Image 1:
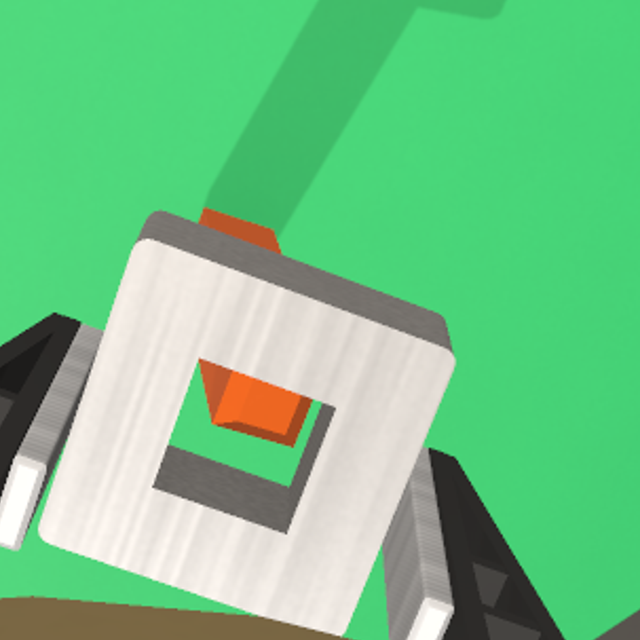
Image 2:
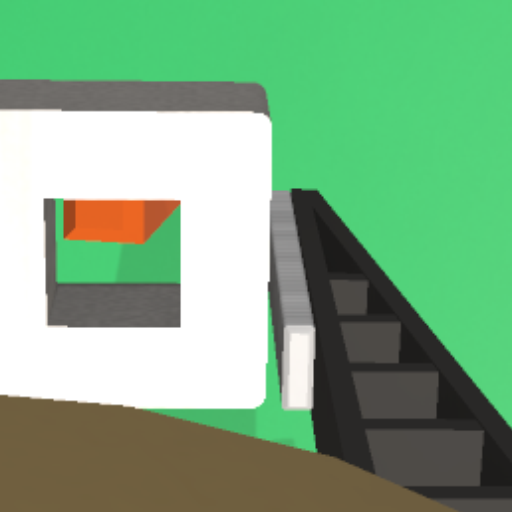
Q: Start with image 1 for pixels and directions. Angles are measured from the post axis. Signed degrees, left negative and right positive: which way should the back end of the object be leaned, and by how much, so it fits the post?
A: +6°
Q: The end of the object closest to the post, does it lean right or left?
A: It leans right.
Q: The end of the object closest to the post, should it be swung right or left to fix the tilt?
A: It should be swung left.
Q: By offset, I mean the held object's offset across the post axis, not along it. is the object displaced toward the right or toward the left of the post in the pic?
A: toward the left
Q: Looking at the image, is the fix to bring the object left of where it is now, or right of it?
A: The fix is to bring it right.
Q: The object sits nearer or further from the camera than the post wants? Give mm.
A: Nearer, 2.4 mm.
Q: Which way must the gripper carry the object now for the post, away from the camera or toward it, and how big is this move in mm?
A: Away from the camera, 2.4 mm.
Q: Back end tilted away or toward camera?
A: toward
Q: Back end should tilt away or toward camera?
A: away
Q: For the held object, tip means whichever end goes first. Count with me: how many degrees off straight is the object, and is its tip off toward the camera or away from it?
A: 10 degrees, away from the camera.
